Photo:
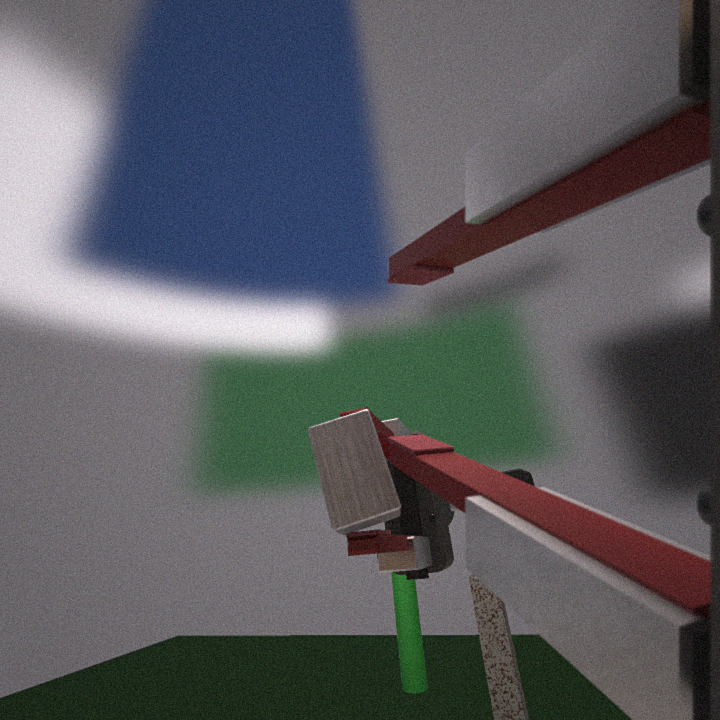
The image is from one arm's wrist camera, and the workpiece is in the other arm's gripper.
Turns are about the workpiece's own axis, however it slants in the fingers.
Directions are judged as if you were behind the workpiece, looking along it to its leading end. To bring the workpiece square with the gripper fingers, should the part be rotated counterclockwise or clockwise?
Counterclockwise
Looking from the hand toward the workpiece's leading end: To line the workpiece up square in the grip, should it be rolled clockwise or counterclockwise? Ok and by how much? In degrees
Counterclockwise, 12°
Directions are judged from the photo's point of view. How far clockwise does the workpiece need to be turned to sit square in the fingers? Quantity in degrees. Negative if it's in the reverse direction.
12
